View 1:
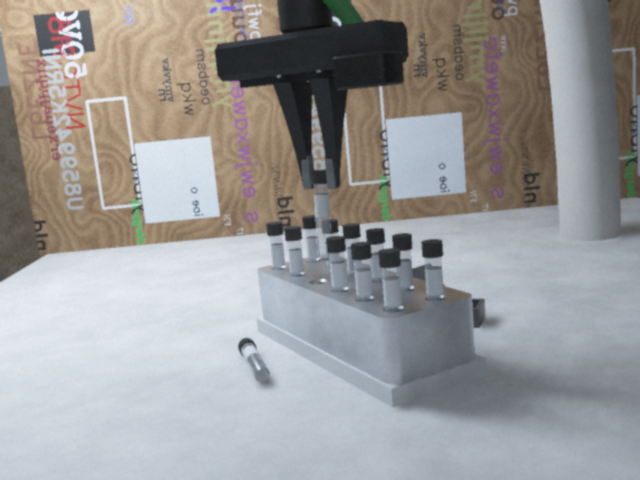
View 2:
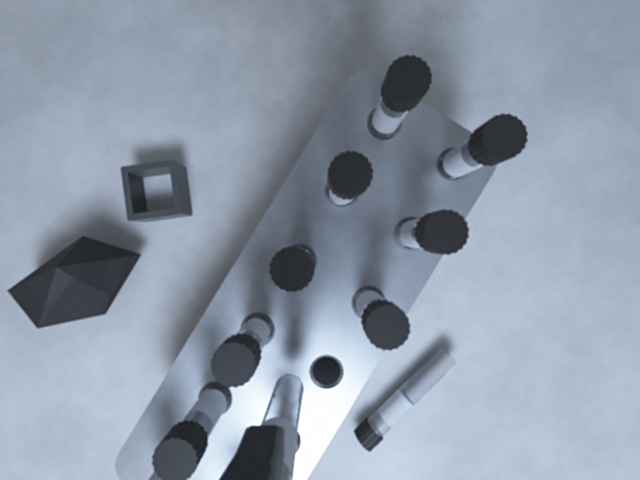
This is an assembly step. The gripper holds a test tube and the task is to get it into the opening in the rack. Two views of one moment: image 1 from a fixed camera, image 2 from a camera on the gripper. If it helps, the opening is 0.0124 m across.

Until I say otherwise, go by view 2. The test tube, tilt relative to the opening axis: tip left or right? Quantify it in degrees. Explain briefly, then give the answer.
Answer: Tip at [289, 388]
20 mm back along its center line: [283, 412]
If it were straight, that would be at [283, 416]
The difference has a component of 0.7 px left
At about 3.09 px/mm, that's 0.7 / 3.09 = 0.2 mm
Its rear end leans asin(0.2 / 20) = 1° that way, so its tip points right
So: 1° right
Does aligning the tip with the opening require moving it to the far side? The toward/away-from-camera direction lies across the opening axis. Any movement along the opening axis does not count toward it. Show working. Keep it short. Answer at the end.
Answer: View 2: tip at [289, 388], opening at [326, 372]
View 1: tip at [324, 259], opening at [317, 281]
Let g be the gap along the axis, d the offset away from view 2's camera, and s the offset to the right in view 2
s ≈ -14.5 mm
In view 2 it looks 5.1 mm out along the axis: 0.37 g + 0.92 d + 0.12 s = 5.1
In view 1 it looks 17.2 mm out along the axis: 0.97 g + 0.14 d - 0.2 s = 17.2
Solving: g = 14.5 mm, d = 1.6 mm
So: No
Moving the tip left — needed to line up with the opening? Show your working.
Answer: Tip at [289, 388], opening at [326, 372]
Gap along the axis ≈ 14.5 mm
Pushed straight in, it lands at [292, 372]
Its miss has a component of 33.8 px left
Scale that way ≈ 2.34 px/mm
Offset = 33.8 / 2.34 = 14.4 mm
So: No
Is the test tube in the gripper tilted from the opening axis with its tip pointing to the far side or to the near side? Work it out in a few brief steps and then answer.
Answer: Tip at [289, 388]
20 mm back along its center line: [283, 412]
If it were straight, that would be at [283, 416]
The difference has a component of 3.3 px to the near side
At about 3.09 px/mm, that's 3.3 / 3.09 = 1.1 mm
Its rear end leans asin(1.1 / 20) = 3° that way, so its tip points to the far side
So: Far side
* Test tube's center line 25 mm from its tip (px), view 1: [323, 228]
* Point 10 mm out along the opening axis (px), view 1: [316, 269]
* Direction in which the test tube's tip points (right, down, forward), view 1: [0.04, 0.98, 0.21]
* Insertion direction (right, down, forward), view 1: [0.09, 0.98, 0.19]
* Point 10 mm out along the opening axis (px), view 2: [327, 382]
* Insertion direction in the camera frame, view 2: [0.00, 0.00, 1.00]
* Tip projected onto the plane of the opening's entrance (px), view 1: [326, 277]
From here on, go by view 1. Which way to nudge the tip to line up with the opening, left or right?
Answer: Left
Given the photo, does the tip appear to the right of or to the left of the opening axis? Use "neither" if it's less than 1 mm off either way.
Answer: Right
